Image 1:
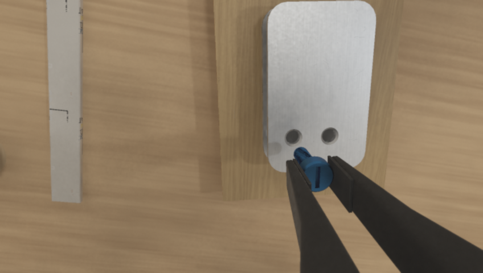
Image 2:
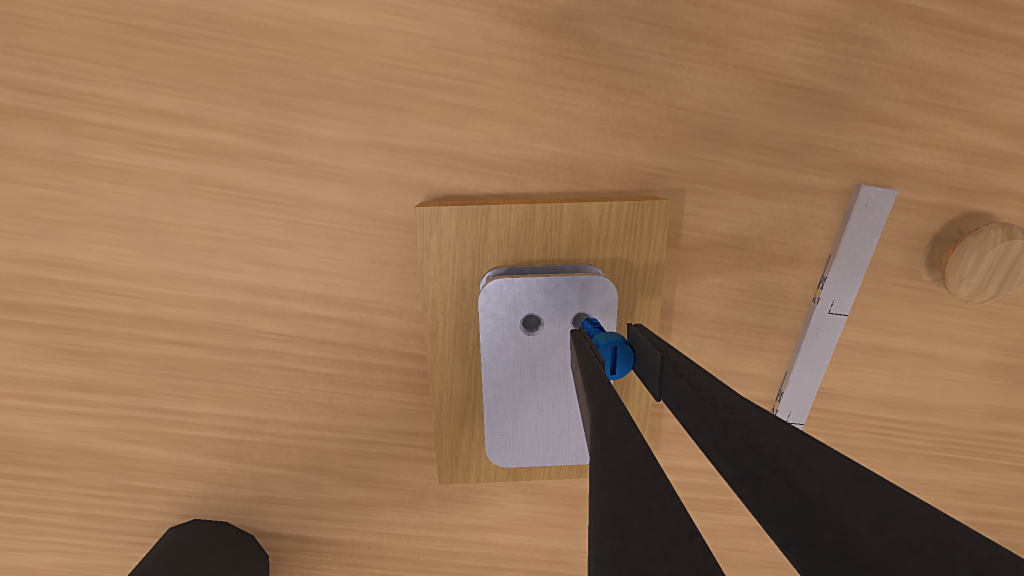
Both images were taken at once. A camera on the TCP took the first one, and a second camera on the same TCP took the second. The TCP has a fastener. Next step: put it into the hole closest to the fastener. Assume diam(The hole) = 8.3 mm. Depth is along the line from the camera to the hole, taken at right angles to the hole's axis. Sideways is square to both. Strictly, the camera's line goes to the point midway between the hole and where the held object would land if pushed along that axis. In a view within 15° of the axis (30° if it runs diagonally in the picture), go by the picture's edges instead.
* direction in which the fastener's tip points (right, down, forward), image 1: [-0.06, -0.29, 0.96]
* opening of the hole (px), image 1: [293, 138]
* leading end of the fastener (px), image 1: [300, 153]
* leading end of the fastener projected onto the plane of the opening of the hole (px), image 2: [582, 313]
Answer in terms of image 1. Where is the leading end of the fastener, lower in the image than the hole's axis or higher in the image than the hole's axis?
lower
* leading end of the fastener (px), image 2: [589, 326]
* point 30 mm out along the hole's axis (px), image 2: [598, 353]
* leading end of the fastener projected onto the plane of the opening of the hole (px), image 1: [293, 145]
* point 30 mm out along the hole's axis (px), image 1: [308, 154]
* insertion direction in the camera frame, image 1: [-0.09, -0.26, 0.96]
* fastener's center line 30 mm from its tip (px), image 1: [316, 176]
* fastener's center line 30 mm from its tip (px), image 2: [612, 358]
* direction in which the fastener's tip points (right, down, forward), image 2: [-0.06, -0.29, 0.96]
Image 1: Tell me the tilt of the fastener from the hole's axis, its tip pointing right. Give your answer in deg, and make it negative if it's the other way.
2
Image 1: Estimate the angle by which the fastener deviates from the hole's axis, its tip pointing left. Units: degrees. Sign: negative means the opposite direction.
-2
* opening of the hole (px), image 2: [582, 323]
